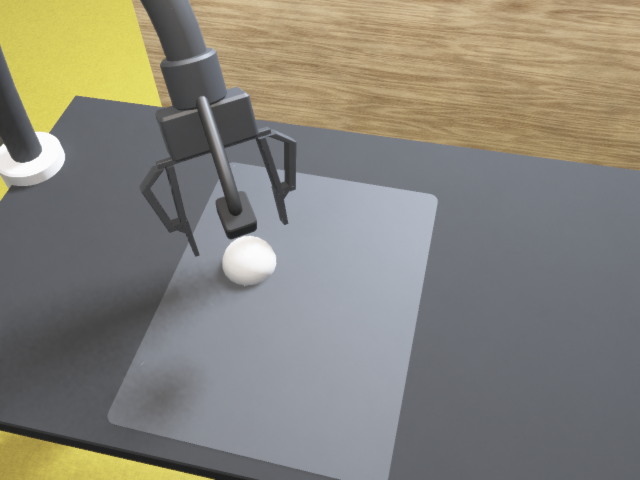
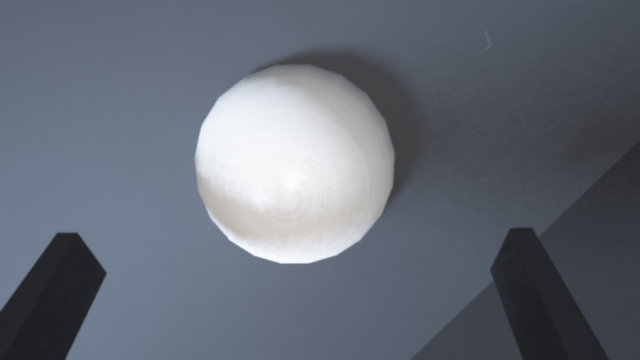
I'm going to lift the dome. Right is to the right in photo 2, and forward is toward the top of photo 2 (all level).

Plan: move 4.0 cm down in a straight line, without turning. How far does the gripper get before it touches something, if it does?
About 3.4 cm
